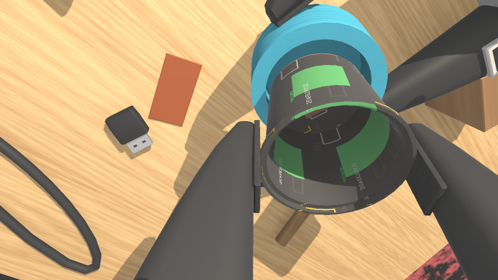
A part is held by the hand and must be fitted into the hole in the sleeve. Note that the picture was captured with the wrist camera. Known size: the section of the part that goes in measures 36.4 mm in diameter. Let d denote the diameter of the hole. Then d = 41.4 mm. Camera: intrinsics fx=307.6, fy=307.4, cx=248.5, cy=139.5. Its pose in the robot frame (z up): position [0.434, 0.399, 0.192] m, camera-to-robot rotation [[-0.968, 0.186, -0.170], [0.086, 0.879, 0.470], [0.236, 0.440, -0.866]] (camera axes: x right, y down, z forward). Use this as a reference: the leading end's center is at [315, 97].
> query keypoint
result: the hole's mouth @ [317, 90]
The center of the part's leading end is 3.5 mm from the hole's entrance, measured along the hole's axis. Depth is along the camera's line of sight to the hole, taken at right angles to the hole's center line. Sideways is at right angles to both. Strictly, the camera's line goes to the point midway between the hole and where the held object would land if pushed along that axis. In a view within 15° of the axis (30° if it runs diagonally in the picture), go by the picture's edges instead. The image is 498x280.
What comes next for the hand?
It's lined up and straight, so slide it straight in.

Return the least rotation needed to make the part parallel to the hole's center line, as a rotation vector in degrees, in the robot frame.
[0, 0, 0]

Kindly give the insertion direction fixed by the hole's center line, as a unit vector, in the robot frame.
[-0.27, -0.19, -0.95]

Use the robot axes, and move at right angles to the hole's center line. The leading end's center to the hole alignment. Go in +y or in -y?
-y

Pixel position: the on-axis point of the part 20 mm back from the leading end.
[324, 128]

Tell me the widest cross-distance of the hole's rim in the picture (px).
108

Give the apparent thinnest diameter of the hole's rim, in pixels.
89

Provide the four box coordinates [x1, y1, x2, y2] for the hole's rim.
[266, 39, 371, 131]

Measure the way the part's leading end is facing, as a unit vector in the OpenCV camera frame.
[0.02, -0.63, 0.78]

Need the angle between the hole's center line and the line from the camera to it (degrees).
31.7

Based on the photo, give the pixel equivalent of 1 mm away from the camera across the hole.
2.1

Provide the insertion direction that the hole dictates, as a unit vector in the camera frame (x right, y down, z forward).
[0.02, -0.63, 0.78]

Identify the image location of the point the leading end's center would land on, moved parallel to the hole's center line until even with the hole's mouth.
[314, 93]
